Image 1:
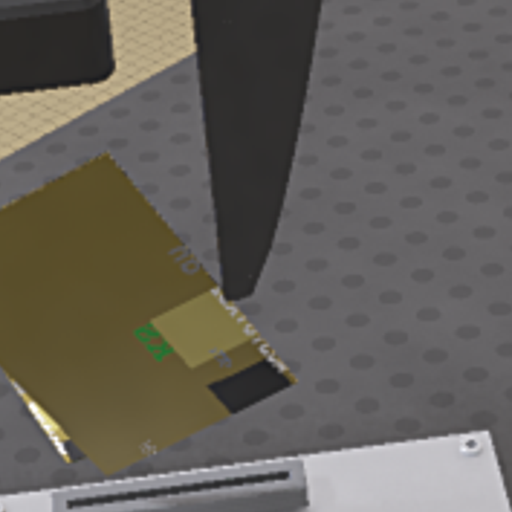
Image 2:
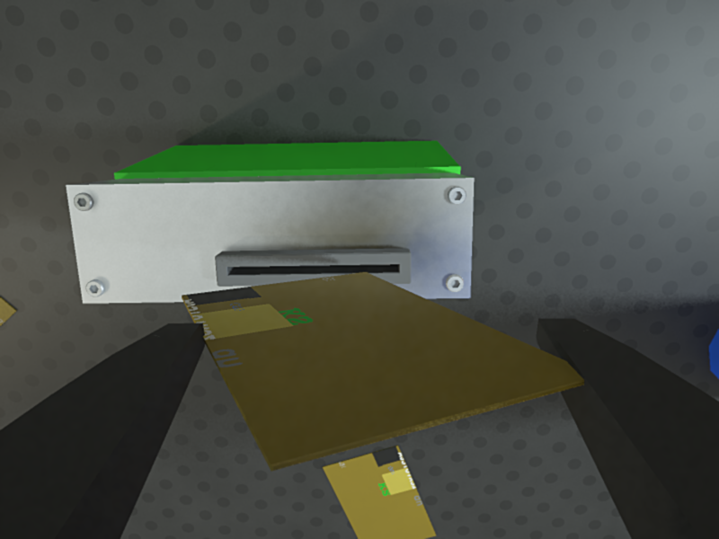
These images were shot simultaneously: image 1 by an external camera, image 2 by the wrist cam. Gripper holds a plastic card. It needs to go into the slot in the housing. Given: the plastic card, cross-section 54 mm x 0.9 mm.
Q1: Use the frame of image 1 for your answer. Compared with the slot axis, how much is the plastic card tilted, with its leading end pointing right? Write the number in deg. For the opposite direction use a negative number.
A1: 26
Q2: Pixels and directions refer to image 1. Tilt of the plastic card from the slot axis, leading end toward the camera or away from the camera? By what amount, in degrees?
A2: 1° away
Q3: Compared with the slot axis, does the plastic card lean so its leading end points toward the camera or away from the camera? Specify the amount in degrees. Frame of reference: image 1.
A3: 1° away
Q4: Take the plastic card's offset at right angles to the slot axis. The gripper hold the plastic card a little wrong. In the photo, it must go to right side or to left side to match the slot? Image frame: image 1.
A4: Left side
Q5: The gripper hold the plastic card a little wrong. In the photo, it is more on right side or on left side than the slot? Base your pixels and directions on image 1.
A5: Right side
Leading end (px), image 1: (201, 429)
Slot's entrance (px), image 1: (178, 489)
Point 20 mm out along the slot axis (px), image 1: (171, 433)
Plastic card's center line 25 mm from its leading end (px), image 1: (147, 369)
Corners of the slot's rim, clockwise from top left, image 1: (66, 500), (289, 470), (290, 478), (67, 508)
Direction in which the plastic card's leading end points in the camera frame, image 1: [0.48, 0.58, 0.66]
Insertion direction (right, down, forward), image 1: [0.05, 0.72, 0.70]
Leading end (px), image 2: (280, 284)
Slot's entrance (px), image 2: (313, 269)
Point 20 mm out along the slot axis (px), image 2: (306, 285)
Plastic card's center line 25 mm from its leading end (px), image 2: (310, 306)
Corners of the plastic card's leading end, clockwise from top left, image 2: (186, 294), (361, 272), (361, 275), (187, 297)
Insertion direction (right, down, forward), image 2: [0.01, -0.22, 0.97]
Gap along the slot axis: 2.10 cm
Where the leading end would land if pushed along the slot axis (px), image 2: (290, 267)
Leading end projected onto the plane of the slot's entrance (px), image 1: (207, 487)
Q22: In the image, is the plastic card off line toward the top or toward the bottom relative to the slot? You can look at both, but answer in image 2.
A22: Toward the top
